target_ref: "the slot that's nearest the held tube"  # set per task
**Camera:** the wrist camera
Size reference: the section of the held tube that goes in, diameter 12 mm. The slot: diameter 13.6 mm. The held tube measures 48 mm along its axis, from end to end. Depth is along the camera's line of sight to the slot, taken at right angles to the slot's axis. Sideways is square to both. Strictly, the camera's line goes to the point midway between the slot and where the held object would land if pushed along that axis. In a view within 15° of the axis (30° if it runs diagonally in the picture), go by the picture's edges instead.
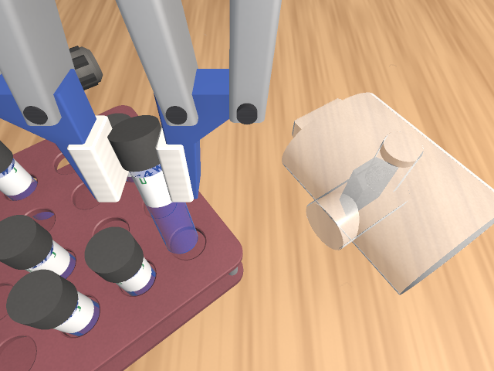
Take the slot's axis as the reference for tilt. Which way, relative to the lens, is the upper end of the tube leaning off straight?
Away from the lens
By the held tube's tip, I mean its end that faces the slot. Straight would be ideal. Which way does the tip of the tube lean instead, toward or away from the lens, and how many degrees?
Toward the lens, 20°
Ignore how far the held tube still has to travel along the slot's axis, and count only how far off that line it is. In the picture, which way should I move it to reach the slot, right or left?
right
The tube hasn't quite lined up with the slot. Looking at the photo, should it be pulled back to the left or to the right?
It should be pulled back to the right.
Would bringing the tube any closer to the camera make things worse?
Yes
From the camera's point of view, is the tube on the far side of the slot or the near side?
The near side
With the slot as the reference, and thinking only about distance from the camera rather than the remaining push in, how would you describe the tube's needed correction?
Further from the camera
